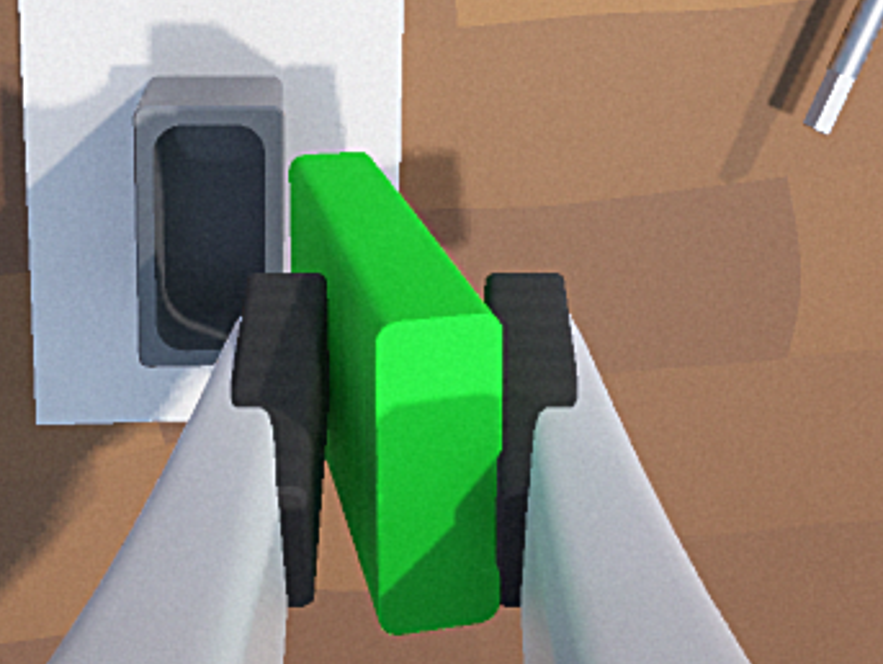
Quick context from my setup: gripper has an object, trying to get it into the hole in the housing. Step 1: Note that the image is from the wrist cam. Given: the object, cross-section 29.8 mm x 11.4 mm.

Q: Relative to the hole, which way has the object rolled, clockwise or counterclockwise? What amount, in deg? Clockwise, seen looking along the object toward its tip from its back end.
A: Counterclockwise, 1°
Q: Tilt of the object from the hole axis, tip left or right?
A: Left
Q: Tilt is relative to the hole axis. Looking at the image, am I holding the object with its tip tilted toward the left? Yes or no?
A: Yes
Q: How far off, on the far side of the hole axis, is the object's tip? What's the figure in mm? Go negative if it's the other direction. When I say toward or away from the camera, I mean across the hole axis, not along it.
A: -2.6
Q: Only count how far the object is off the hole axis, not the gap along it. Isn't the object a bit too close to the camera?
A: Yes
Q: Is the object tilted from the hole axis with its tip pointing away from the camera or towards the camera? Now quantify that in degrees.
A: Away, 1°
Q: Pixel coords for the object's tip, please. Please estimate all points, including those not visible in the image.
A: (333, 261)
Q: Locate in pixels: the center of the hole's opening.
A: (210, 239)
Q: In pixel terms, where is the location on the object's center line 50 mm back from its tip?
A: (416, 430)
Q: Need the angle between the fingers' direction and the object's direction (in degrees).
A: 25°
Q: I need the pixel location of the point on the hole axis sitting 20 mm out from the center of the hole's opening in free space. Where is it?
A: (202, 290)
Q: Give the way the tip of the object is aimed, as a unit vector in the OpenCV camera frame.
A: [-0.22, -0.17, 0.96]
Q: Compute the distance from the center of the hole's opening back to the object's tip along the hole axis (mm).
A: 16.6 mm
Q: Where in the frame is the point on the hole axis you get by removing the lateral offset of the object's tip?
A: (204, 281)
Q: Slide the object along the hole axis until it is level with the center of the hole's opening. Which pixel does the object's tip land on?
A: (327, 221)
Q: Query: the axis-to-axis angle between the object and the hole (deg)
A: 7°
